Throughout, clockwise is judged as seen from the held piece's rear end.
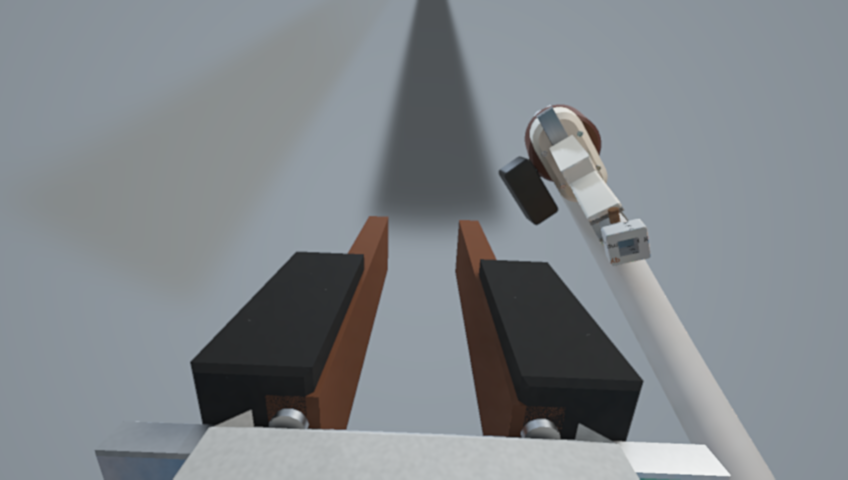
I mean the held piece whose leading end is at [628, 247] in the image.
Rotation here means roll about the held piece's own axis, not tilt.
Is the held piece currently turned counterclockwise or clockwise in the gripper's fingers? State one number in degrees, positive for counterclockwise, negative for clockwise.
14

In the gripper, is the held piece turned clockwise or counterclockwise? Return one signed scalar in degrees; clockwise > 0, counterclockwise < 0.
-14
